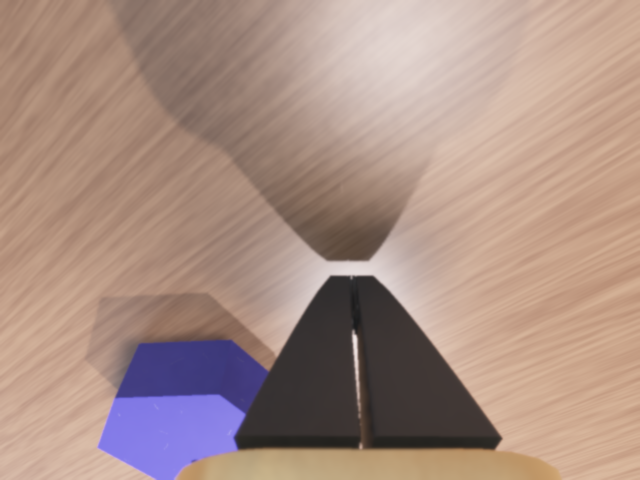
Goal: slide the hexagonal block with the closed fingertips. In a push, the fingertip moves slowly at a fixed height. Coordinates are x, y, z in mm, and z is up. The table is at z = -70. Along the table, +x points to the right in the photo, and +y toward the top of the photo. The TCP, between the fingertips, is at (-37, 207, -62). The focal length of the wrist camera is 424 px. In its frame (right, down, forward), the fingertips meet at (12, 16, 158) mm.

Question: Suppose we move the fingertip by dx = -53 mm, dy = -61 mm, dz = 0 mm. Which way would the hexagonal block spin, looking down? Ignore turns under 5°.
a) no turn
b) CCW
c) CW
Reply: a

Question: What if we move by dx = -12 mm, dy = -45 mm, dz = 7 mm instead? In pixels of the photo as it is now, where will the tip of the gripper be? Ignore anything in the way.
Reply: (319, 373)

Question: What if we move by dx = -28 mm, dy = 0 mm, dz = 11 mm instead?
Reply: (274, 303)
